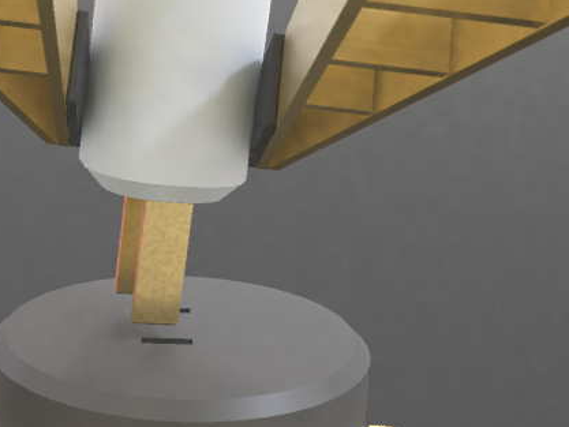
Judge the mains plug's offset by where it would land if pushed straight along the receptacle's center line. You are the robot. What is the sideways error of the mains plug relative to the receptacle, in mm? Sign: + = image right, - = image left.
-3.2 mm
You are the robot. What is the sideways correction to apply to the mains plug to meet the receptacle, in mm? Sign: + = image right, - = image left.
+3.2 mm
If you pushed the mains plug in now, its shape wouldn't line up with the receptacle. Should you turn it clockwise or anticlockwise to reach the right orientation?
Turn it clockwise.
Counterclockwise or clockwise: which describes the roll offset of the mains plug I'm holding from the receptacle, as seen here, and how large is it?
Counterclockwise, 12.2°.
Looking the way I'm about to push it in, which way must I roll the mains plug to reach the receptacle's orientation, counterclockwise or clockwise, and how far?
Clockwise, 12.2°.
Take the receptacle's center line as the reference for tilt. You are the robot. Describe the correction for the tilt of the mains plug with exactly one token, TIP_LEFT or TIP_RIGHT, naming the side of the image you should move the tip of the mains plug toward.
TIP_RIGHT
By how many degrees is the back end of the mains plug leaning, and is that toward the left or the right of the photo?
5.1°, toward the right.
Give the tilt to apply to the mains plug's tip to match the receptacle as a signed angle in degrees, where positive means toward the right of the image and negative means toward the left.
+5.1°
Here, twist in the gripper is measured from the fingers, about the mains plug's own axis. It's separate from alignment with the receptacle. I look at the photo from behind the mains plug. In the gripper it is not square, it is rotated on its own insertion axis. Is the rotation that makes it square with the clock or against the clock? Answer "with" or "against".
with
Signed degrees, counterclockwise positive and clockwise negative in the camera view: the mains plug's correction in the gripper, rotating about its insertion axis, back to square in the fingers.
-12.2°
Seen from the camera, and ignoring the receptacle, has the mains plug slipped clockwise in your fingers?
No
